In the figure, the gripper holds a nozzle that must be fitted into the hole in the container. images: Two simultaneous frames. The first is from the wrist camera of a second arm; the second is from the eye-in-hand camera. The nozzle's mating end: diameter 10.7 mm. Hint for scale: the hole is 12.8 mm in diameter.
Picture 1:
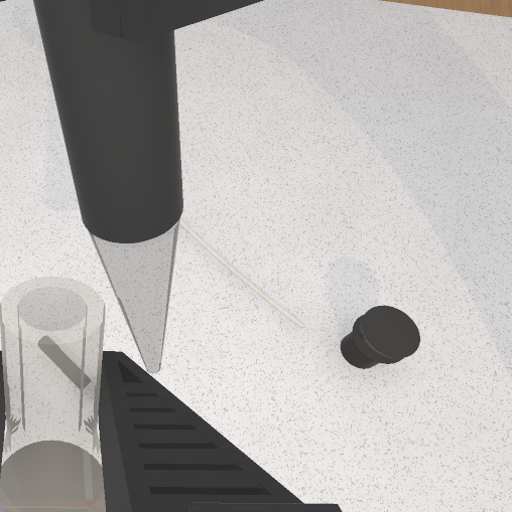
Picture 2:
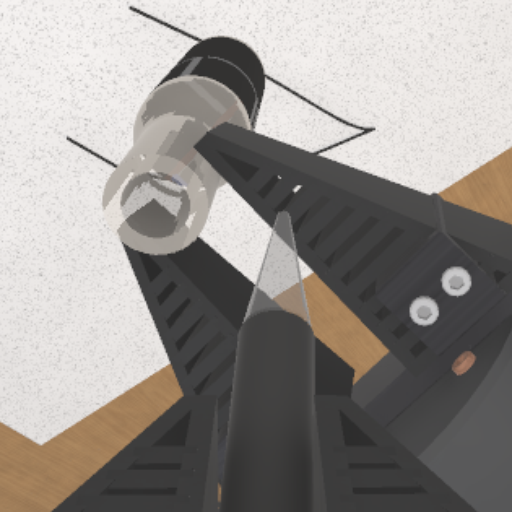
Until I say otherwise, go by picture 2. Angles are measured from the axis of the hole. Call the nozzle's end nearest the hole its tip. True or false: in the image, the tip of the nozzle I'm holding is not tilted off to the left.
False

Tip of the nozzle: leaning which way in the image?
Left

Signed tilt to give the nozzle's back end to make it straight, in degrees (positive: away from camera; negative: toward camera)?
-15°

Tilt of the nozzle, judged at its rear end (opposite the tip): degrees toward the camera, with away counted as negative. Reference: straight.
-15°

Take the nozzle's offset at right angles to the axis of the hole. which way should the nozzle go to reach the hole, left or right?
left
